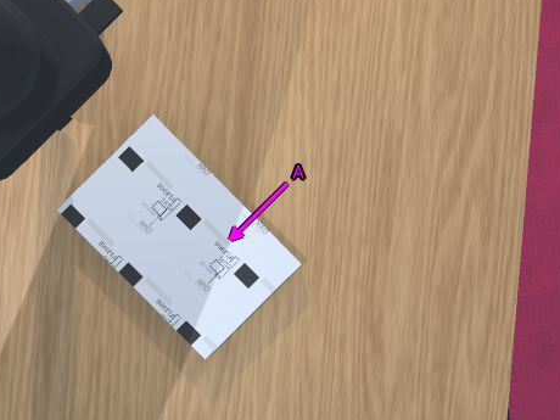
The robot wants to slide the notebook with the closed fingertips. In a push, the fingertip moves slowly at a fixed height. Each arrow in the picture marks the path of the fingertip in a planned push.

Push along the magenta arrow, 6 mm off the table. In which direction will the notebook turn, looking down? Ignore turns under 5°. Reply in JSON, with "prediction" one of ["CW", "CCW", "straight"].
{"prediction": "CW"}
